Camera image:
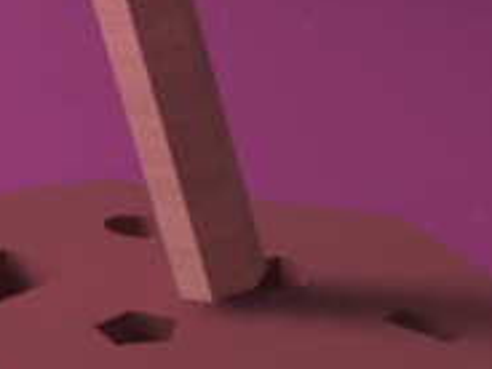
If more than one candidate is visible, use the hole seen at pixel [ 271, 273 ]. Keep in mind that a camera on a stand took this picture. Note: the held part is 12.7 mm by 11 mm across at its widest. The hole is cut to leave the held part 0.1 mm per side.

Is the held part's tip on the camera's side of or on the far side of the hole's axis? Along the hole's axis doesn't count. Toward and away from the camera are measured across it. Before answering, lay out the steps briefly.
Leading end at (224, 282), hole at (271, 273)
Gap along the axis ≈ 1.7 mm
Pushed straight in, it lands at (224, 294)
Its miss has a component of 21.2 px towards the camera
Scale that way ≈ 2.75 px/mm
Offset = 21.2 / 2.75 = 7.7 mm
Final answer: Camera's side
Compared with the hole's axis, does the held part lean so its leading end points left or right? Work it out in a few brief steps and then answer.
Leading end at (224, 282)
30 mm back along its center line: (164, 74)
If it were straight, that would be at (224, 68)
The difference has a component of 60.1 px left
At about 7.68 px/mm, that's 60.1 / 7.68 = 7.8 mm
Its back end leans asin(7.8 / 30) = 15° that way, so its leading end points right
Final answer: Right
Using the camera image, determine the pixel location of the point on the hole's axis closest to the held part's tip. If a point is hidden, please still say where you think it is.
(272, 261)
